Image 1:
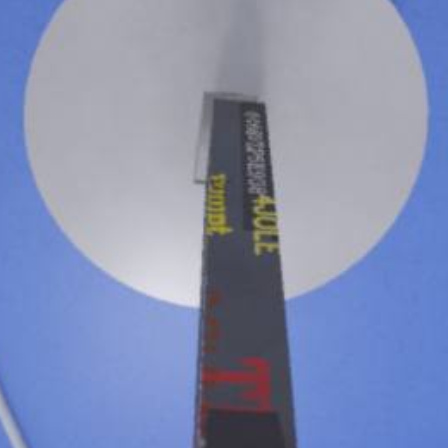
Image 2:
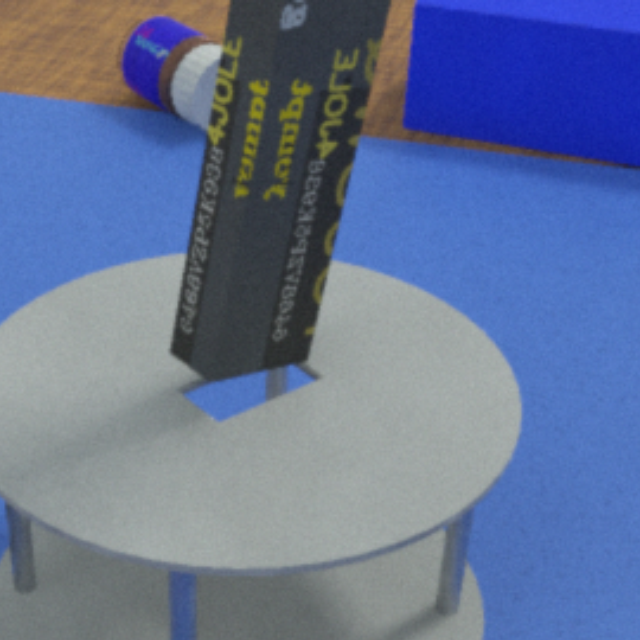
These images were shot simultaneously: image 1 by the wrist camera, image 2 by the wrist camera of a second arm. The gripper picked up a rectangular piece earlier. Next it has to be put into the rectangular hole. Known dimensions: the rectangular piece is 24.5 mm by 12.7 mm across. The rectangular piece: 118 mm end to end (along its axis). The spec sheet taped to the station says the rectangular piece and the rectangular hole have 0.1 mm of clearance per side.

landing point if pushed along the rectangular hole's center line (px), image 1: [233, 137]
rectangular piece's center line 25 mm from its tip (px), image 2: [263, 236]

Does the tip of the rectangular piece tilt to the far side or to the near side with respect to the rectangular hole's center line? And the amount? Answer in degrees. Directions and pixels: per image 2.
near side, 7 degrees

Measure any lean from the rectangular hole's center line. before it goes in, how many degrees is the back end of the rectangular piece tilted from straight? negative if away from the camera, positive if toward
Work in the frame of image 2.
-7°
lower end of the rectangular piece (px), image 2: [238, 358]
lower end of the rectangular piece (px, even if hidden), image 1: [234, 142]

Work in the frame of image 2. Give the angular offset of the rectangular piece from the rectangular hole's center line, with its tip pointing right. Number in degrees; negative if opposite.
-9
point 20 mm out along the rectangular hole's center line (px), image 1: [227, 166]
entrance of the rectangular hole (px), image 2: [250, 382]
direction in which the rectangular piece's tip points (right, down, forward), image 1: [0.00, -0.58, 0.82]
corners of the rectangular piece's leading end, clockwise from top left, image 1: [215, 99], [263, 103], [252, 183], [207, 180]
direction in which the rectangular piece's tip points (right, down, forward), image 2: [-0.15, 0.81, 0.56]
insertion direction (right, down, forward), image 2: [0.02, 0.76, 0.65]
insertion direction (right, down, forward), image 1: [-0.03, -0.40, 0.91]
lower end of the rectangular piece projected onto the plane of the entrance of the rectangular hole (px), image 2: [238, 379]
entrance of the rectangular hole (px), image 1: [224, 140]

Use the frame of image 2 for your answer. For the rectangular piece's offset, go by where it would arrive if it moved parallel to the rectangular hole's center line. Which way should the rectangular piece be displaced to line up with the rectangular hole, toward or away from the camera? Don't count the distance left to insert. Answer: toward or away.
toward

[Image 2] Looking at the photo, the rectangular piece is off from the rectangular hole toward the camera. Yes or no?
No
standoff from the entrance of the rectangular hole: 5 mm
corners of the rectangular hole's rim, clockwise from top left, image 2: [178, 389], [279, 347], [320, 376], [219, 420]

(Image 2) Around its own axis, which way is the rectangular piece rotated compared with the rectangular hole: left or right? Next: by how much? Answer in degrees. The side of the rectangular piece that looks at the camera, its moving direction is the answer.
right, 2 degrees
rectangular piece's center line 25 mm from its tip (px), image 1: [235, 197]
